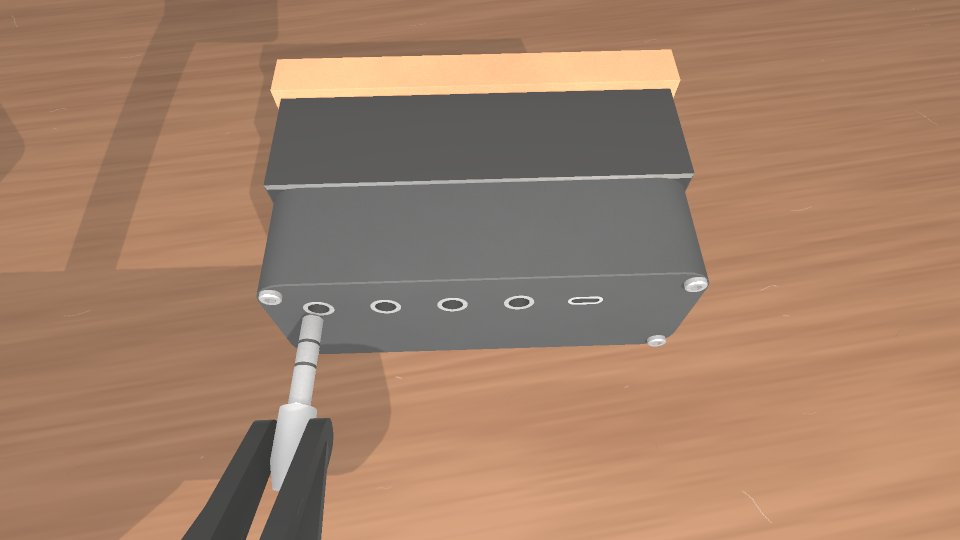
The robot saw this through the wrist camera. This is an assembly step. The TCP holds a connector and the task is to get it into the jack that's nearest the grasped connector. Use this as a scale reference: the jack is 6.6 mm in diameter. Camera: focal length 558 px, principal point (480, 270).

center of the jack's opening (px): (318, 308)
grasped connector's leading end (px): (313, 317)
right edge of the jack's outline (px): (329, 309)
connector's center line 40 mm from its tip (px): (292, 444)
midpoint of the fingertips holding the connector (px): (297, 426)
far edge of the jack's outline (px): (318, 313)
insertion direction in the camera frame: [-0.03, -0.87, 0.50]
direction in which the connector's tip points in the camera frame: [-0.01, -0.85, 0.53]

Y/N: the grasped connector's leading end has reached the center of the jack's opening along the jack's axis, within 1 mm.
yes
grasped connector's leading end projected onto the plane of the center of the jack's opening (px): (313, 315)

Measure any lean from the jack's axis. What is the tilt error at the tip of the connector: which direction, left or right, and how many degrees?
Right, 2°

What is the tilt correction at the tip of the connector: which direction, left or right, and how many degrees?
Left, 2°

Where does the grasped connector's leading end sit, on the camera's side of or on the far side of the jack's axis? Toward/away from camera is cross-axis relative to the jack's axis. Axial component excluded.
far side
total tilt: 2°
